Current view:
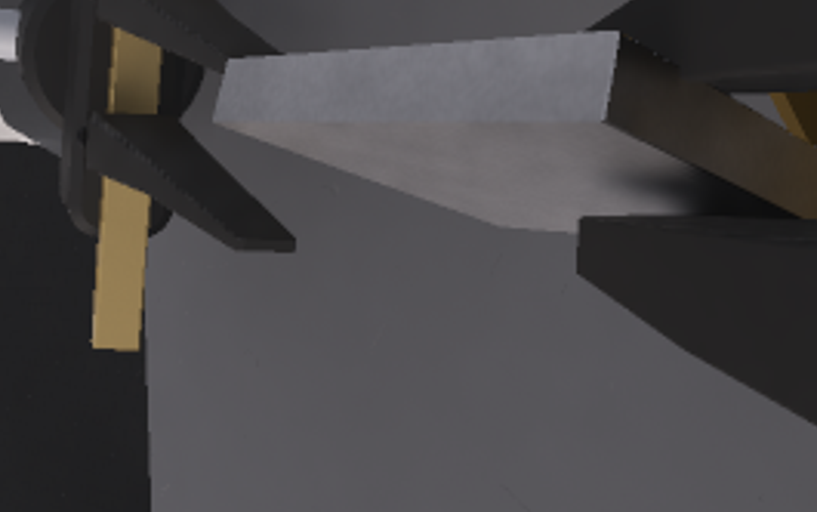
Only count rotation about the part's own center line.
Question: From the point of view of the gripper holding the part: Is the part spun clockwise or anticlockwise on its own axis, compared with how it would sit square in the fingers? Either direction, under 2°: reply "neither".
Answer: Clockwise
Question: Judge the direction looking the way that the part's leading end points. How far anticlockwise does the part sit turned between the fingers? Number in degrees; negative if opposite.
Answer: -15
